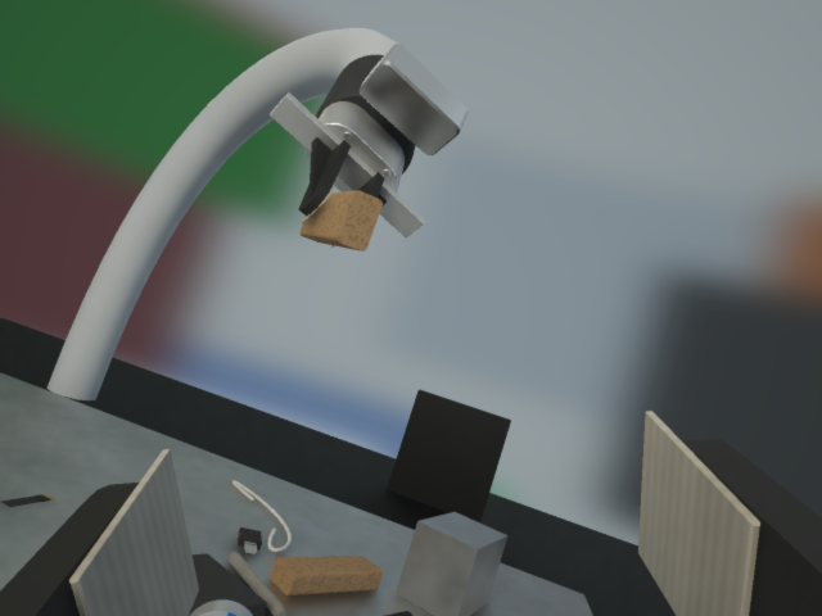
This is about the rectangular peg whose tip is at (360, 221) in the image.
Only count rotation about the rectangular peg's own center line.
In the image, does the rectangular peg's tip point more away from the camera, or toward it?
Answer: toward
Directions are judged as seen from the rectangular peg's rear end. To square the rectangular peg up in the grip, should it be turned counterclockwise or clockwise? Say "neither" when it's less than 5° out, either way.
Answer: counterclockwise
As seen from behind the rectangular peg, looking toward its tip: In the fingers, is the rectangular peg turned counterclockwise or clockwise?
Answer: clockwise
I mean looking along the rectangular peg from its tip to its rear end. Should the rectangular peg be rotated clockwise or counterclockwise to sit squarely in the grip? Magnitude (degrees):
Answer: clockwise, 18°
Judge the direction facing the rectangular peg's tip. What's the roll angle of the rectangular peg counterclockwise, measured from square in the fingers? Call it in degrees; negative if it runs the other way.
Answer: 18
